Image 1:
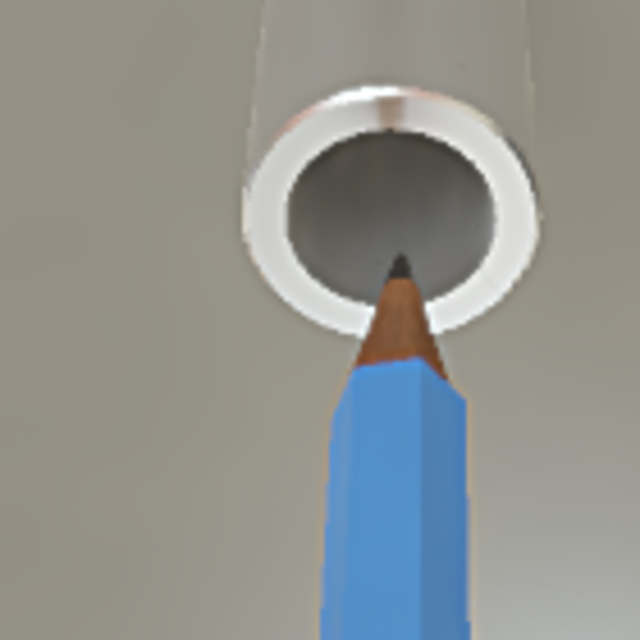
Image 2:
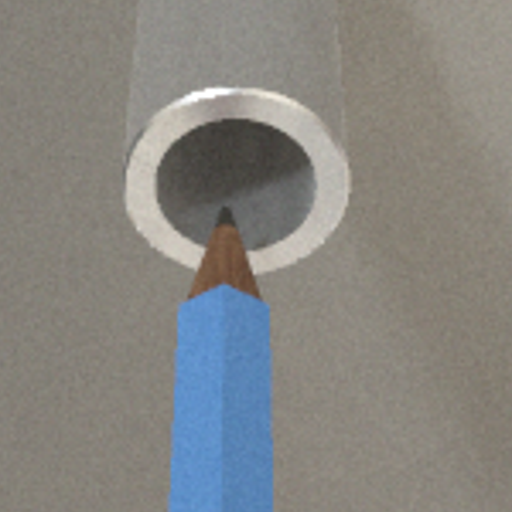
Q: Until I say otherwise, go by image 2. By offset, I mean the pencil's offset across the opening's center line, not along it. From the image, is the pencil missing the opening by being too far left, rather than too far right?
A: Yes
